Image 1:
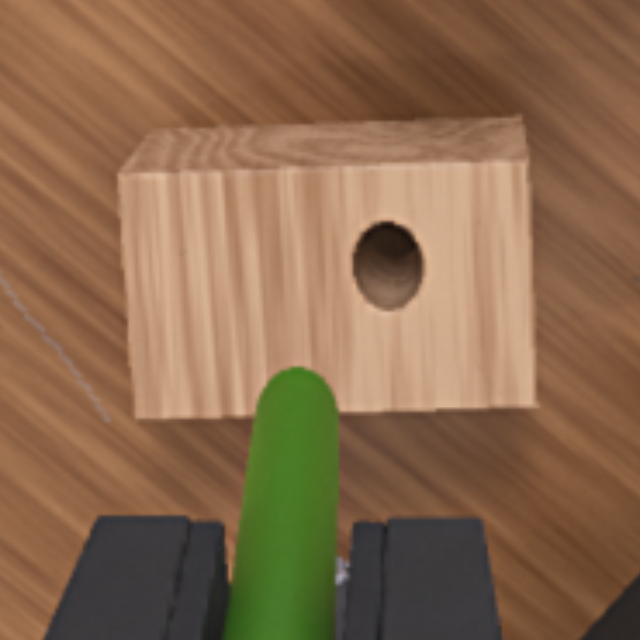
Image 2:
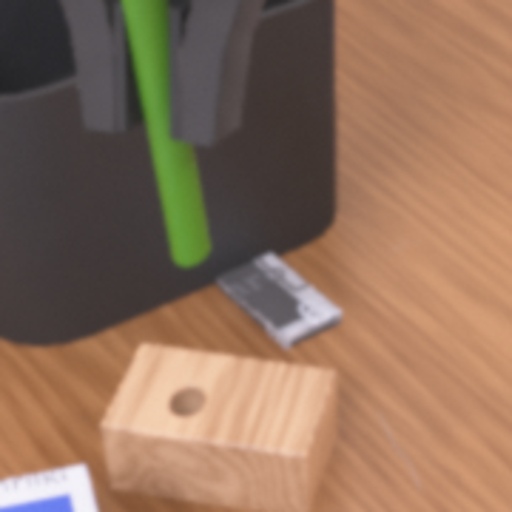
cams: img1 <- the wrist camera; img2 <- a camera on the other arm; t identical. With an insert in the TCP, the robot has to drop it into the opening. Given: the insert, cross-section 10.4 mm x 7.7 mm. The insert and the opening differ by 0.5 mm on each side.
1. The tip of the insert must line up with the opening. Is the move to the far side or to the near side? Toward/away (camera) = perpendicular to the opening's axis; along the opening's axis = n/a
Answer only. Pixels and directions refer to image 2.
far side
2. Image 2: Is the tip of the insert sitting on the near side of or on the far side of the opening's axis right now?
near side
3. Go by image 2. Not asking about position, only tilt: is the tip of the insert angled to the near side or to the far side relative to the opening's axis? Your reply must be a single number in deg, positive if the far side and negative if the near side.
-1
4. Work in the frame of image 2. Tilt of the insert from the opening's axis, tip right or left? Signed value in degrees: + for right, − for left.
4
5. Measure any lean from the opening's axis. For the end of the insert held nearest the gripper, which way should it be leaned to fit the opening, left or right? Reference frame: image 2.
right
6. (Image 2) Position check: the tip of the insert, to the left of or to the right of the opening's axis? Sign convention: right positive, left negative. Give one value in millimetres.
4.7
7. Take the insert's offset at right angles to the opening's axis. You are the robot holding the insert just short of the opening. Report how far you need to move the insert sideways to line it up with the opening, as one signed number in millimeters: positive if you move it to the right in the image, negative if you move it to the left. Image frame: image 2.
-4.7 mm
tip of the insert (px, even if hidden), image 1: [297, 417]
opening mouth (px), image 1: [387, 267]
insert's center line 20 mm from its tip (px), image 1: [287, 539]
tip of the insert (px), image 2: [192, 254]
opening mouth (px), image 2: [187, 400]
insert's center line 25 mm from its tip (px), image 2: [172, 147]
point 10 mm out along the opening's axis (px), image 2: [183, 367]
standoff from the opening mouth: 43.8 mm
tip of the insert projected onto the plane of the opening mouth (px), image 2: [208, 411]
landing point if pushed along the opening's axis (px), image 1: [337, 247]
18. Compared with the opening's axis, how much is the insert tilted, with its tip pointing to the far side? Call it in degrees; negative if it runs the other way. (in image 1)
1
